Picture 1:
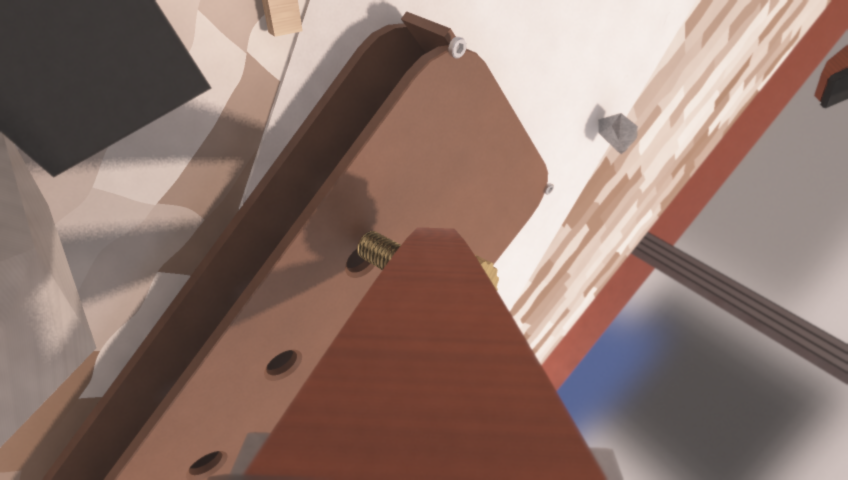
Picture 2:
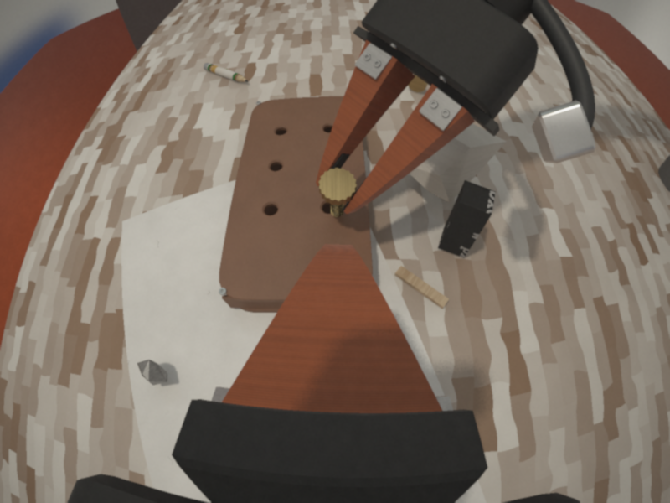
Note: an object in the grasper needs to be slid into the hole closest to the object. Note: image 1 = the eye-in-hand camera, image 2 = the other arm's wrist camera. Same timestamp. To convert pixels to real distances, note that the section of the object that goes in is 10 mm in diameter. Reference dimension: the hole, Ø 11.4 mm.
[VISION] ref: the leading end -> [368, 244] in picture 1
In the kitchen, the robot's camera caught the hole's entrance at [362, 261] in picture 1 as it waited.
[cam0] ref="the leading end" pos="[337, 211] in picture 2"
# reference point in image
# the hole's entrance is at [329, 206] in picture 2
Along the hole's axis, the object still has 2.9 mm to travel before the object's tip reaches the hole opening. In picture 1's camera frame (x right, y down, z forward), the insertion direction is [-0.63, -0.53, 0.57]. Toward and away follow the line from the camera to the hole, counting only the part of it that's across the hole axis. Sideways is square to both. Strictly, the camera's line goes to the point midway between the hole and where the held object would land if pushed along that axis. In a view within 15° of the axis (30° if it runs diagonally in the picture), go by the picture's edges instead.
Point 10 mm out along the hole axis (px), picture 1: [379, 277]
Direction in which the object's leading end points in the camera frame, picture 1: [-0.72, -0.36, 0.60]
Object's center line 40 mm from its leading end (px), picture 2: [337, 186]
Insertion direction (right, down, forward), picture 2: [0.04, 0.47, 0.88]
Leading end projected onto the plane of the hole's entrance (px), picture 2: [337, 213]
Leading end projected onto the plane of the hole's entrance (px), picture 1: [363, 239]

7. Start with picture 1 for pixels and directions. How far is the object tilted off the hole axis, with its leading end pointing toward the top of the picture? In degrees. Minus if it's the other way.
-10

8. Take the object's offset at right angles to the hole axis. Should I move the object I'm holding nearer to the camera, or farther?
I should move it farther.

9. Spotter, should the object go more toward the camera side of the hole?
No

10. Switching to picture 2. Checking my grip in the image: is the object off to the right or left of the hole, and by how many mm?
Right, 6.0 mm

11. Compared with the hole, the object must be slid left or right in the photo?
Left
